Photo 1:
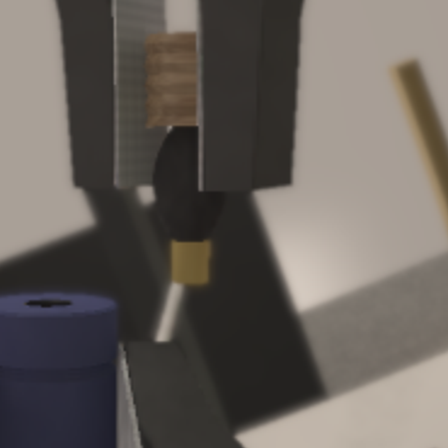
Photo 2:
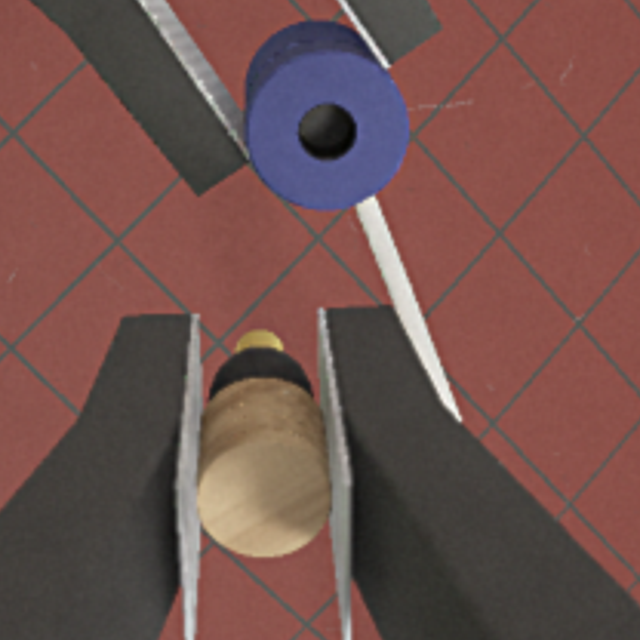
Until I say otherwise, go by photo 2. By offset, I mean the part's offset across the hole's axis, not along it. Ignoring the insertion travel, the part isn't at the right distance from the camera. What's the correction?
Bring it closer to the camera.
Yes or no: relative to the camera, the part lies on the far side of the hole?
Yes
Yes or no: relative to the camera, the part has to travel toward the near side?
Yes
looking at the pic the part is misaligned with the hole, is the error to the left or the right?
to the left
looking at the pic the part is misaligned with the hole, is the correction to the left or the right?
to the right
